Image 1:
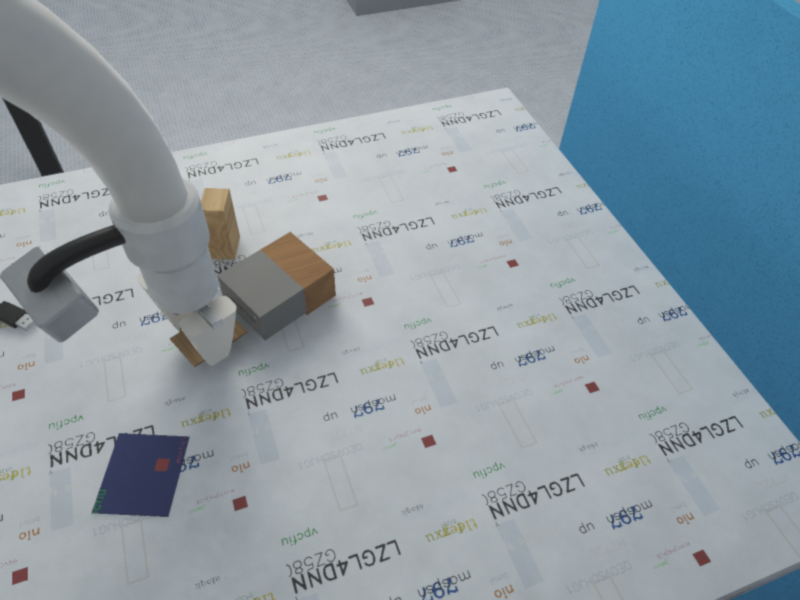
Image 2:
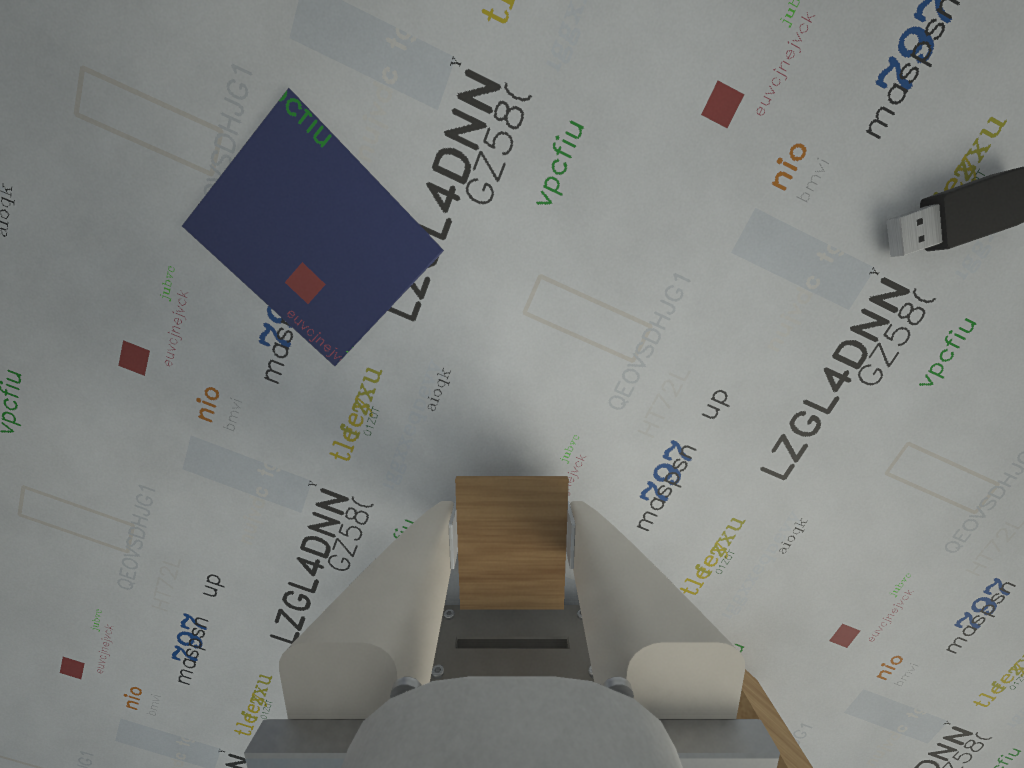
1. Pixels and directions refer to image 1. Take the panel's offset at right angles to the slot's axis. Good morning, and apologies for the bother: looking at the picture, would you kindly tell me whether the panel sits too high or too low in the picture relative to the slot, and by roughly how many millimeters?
Too low, by 4.0 mm
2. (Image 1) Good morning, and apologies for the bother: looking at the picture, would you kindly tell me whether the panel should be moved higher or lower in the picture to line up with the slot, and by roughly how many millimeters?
Higher, by 4.0 mm
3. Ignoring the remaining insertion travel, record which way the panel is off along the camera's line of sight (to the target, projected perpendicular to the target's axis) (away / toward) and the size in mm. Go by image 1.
Away, 5.2 mm
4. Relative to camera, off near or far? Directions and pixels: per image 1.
Far
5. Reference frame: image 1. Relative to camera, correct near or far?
Near
